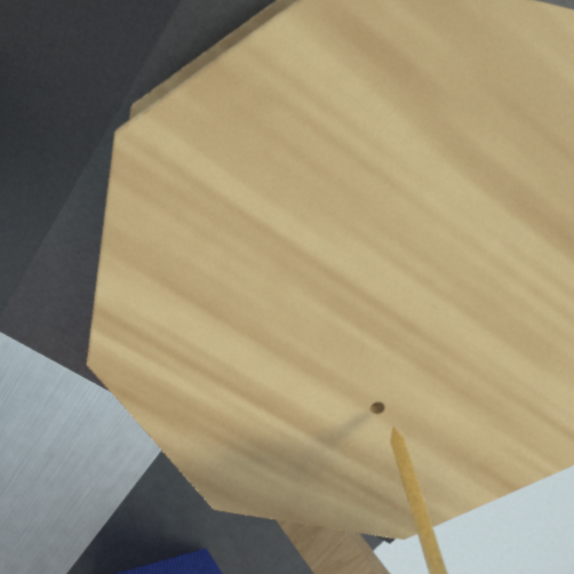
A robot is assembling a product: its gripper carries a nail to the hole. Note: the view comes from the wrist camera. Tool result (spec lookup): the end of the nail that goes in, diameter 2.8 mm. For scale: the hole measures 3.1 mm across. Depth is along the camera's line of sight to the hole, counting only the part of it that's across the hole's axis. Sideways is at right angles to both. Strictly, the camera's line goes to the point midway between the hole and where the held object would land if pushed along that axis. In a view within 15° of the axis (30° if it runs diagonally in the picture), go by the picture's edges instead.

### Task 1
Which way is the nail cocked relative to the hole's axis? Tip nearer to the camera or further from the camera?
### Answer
nearer
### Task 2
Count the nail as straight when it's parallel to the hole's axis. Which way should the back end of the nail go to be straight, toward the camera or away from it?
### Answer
Toward the camera, by 3°.
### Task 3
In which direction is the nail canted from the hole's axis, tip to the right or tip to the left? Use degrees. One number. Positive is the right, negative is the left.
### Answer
1
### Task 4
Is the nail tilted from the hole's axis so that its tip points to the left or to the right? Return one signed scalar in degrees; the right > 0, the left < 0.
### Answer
1
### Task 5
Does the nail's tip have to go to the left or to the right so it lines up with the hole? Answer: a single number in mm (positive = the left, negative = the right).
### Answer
1.7
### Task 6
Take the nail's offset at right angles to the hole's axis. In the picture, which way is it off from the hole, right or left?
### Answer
right
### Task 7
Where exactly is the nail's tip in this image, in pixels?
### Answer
(393, 427)
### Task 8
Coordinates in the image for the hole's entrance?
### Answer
(377, 408)
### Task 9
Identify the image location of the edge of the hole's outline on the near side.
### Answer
(375, 402)
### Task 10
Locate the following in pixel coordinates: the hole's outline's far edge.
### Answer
(379, 413)
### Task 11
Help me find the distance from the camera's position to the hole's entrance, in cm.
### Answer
14.8 cm
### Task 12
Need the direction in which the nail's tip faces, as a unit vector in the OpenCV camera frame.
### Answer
[0.00, -0.57, 0.82]
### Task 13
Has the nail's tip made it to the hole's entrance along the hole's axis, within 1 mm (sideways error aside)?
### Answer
no
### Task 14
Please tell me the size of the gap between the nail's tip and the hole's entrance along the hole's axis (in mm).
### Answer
7.9
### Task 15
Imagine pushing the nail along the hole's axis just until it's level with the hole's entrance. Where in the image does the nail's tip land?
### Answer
(385, 405)
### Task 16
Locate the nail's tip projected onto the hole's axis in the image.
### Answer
(384, 430)
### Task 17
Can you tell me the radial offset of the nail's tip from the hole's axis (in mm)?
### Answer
1.7
